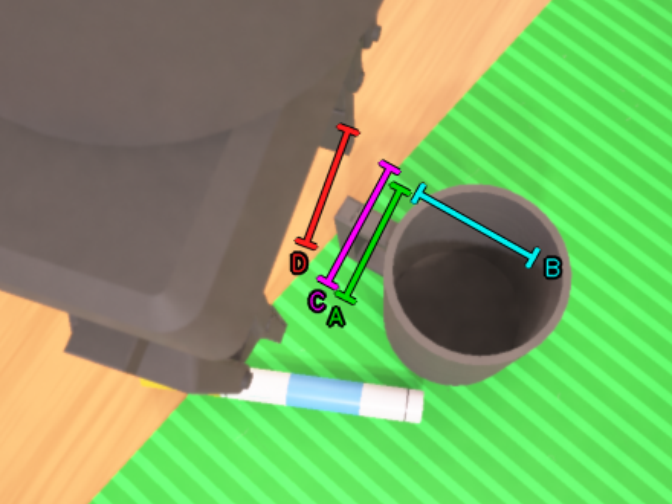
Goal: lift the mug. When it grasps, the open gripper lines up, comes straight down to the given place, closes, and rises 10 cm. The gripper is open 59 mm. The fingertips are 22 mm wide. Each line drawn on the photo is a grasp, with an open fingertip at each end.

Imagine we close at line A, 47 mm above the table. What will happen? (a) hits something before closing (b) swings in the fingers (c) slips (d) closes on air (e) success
e
